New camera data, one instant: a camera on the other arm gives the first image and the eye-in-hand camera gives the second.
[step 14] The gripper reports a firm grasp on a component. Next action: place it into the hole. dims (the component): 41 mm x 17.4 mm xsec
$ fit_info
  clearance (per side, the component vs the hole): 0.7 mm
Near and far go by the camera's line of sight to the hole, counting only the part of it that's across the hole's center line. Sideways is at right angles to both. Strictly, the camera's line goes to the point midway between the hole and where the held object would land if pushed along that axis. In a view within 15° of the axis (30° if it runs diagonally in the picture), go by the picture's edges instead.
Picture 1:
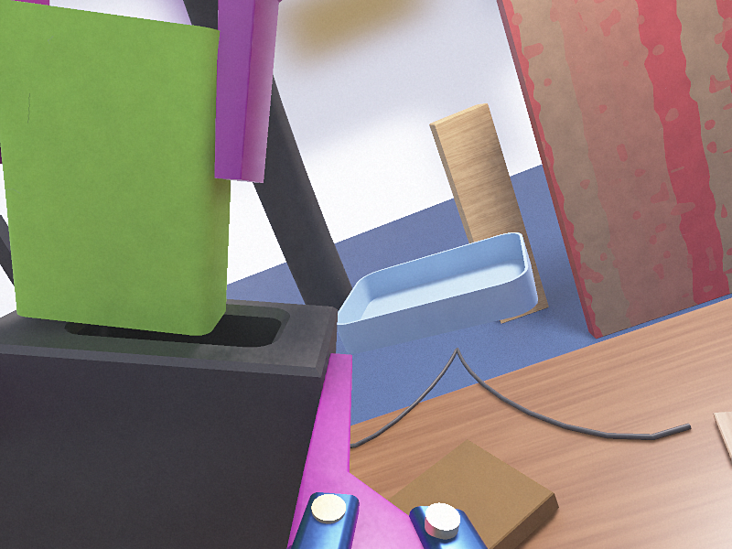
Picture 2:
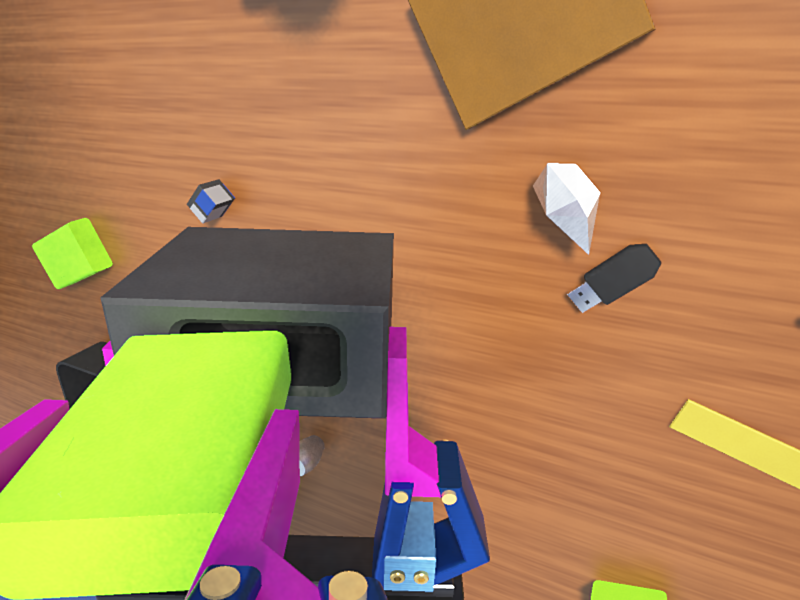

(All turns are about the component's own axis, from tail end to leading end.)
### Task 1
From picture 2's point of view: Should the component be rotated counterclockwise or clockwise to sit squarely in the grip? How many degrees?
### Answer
clockwise, 3°

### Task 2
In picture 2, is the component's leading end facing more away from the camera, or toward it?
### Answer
away

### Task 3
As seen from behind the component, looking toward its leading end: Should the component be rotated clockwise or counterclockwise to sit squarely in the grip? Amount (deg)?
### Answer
clockwise, 3°

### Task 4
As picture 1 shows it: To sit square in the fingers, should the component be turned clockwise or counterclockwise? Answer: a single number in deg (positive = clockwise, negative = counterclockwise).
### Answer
3
